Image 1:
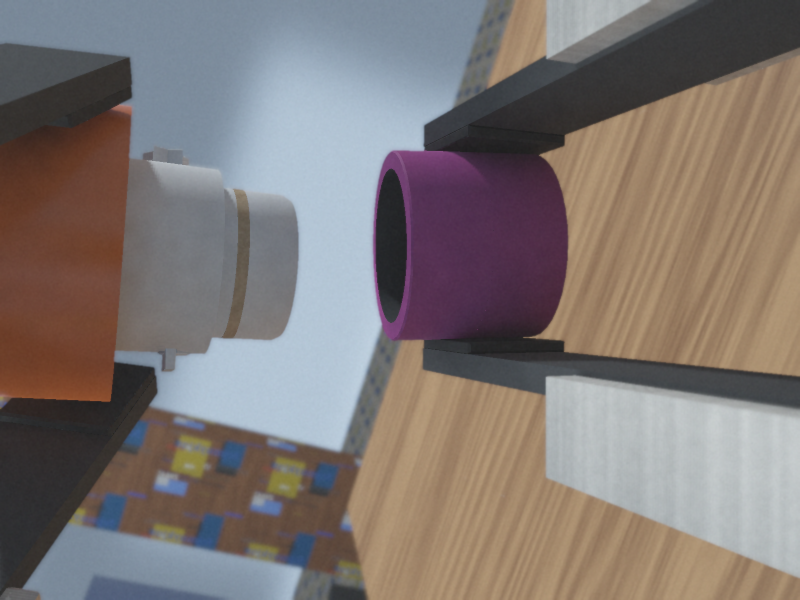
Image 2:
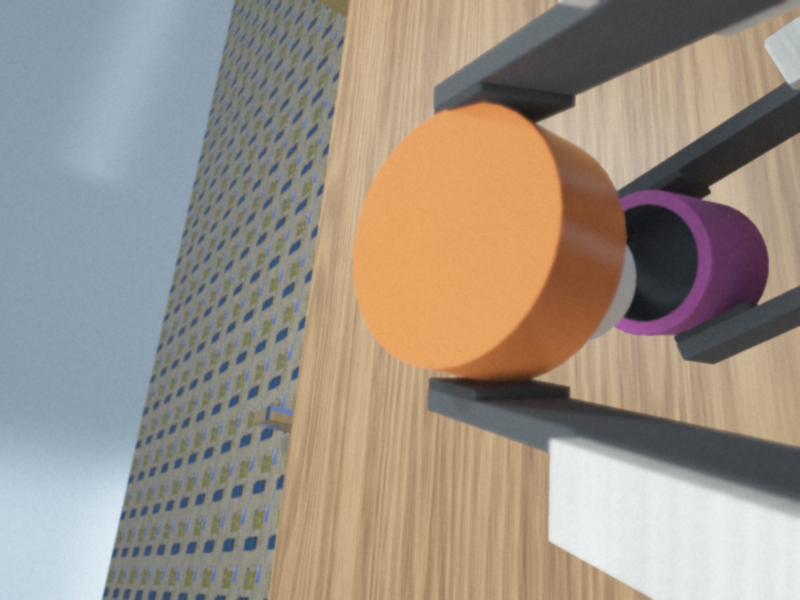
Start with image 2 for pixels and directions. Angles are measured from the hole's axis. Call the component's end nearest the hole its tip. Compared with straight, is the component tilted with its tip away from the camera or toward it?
It's tilted with its tip away from the camera.
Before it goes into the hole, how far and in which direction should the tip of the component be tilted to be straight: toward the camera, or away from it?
5° toward the camera
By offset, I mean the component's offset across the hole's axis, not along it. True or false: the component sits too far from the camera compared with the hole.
True
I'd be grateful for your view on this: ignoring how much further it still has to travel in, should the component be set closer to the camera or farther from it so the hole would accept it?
closer
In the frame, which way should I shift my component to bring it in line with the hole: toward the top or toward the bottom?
top
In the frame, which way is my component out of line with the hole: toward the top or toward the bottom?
bottom
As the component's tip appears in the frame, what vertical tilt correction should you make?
Tip tilted up
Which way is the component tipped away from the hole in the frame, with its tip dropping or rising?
dropping
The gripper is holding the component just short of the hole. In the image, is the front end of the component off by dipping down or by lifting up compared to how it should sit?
down
